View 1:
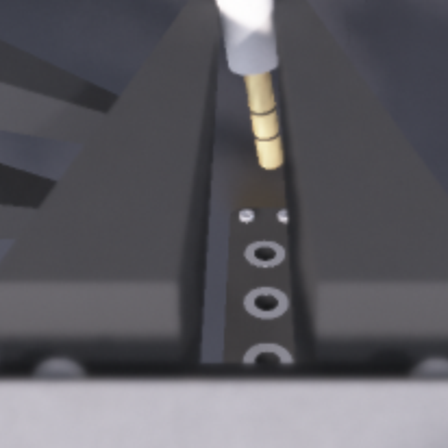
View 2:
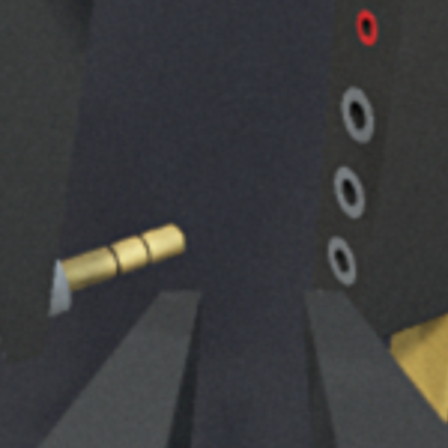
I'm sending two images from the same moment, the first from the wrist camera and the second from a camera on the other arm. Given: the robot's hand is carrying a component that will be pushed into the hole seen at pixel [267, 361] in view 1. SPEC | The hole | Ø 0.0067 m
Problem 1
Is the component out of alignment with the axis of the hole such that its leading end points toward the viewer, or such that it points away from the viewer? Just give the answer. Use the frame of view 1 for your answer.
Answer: away

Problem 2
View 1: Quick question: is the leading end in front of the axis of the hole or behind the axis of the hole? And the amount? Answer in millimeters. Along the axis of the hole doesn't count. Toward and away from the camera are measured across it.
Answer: behind, 20.2 mm

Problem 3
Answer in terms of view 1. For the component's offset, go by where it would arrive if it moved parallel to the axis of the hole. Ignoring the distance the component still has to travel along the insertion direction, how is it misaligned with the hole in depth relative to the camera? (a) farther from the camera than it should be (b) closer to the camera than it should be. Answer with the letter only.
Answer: a

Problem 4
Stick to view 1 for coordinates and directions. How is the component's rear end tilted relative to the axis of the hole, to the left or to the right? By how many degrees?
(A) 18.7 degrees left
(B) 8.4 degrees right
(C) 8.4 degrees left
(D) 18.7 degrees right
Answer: C

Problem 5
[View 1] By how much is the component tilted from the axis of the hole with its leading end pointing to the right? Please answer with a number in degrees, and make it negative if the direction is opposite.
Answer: 8.4
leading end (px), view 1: (271, 163)
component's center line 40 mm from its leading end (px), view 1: (248, 24)
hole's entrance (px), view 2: (357, 115)
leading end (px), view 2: (178, 238)
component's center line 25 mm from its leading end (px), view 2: (76, 273)
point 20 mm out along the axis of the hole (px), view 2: (279, 136)
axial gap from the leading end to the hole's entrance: 43.7 mm
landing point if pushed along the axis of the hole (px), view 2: (347, 187)
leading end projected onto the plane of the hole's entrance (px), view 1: (270, 304)
